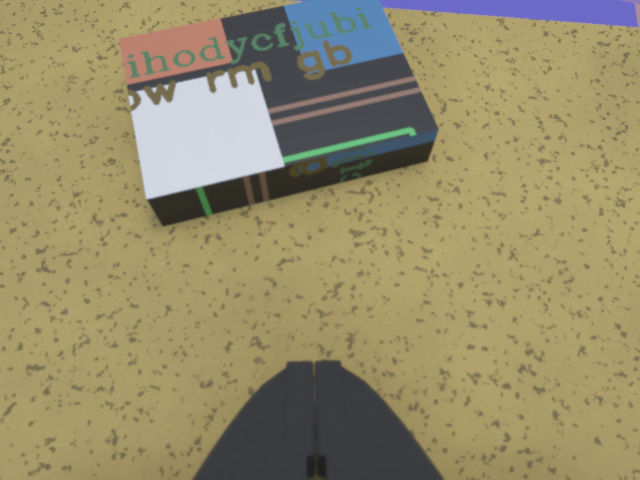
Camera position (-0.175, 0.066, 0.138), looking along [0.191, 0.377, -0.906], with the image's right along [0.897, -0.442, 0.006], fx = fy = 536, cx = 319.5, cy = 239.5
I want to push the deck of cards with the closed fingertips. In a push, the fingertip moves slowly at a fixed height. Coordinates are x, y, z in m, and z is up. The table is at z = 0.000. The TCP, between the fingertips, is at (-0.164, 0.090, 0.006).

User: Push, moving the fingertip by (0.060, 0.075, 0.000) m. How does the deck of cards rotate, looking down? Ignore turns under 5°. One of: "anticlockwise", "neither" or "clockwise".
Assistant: anticlockwise

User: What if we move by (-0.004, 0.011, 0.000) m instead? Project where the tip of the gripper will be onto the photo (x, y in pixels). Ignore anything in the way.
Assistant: (281, 337)
